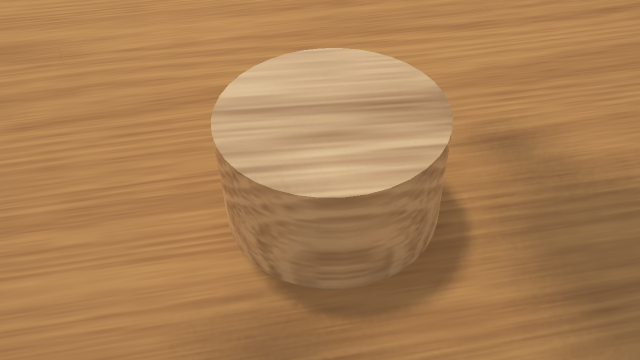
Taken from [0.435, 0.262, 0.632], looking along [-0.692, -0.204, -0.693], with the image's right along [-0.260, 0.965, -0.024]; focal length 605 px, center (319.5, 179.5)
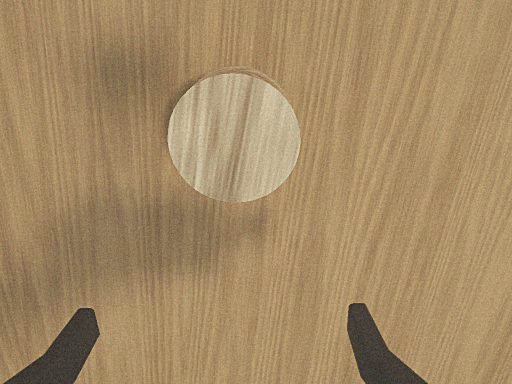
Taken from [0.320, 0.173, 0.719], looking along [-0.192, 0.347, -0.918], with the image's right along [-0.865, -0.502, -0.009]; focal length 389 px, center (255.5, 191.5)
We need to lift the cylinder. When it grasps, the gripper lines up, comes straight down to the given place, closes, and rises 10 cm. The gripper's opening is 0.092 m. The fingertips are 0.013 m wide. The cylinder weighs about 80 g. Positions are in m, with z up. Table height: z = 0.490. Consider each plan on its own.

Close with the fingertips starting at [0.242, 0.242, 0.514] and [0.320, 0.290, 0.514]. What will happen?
The fingers miss it, and close on air.

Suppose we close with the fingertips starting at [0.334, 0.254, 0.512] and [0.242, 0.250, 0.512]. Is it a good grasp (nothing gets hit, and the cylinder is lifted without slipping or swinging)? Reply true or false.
false
